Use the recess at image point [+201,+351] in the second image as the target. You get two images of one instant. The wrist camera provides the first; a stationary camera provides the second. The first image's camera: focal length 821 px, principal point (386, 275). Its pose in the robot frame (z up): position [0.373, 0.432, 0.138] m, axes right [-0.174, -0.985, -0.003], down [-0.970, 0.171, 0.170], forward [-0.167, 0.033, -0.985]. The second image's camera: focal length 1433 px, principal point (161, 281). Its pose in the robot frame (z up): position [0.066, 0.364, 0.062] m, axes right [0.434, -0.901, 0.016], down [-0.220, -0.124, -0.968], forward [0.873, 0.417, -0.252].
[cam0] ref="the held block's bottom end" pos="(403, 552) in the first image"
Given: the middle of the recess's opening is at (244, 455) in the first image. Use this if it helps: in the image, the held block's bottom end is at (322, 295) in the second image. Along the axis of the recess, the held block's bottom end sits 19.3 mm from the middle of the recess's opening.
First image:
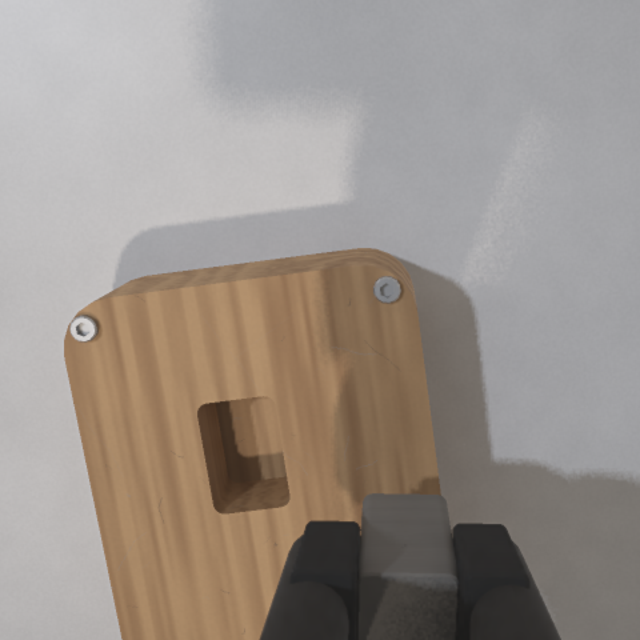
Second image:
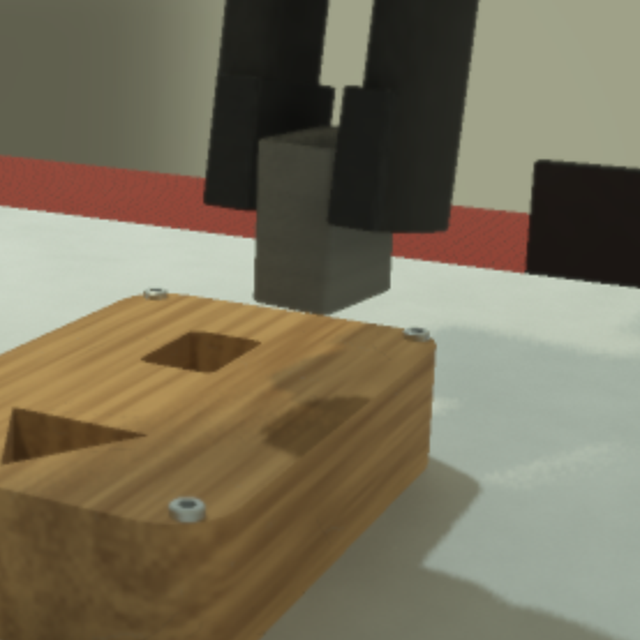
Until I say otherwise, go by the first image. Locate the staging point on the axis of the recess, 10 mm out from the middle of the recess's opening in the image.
(235, 475)
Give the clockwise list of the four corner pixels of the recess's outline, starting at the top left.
(195, 404), (273, 394), (291, 506), (215, 515)
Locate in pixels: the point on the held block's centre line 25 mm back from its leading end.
(406, 633)
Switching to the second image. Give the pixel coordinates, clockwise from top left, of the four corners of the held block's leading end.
(252, 301), (320, 276), (390, 289), (325, 316)
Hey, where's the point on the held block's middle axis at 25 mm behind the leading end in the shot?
(329, 154)
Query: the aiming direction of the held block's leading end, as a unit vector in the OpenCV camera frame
[-0.02, 0.97, 0.25]
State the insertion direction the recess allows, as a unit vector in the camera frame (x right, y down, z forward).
[-0.02, 0.97, 0.25]
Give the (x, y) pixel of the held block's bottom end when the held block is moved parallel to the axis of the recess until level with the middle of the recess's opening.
(317, 399)
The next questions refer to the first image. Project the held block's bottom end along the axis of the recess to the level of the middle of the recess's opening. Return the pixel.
(402, 506)
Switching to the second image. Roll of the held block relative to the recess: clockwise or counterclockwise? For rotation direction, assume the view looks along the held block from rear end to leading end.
Clockwise
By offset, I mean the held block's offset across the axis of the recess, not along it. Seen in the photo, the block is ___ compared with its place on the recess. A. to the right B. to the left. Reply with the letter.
A
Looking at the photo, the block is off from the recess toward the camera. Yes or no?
Yes
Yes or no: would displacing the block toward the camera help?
No
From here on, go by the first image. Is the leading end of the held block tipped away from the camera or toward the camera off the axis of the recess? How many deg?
0.0 deg
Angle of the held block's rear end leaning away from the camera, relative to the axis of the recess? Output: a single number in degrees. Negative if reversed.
0.0
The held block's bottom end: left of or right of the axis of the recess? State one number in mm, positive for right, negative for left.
34
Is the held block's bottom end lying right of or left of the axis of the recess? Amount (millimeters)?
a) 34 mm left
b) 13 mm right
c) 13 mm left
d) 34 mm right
d
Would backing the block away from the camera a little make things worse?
Yes
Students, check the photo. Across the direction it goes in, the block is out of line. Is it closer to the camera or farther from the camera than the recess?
Farther
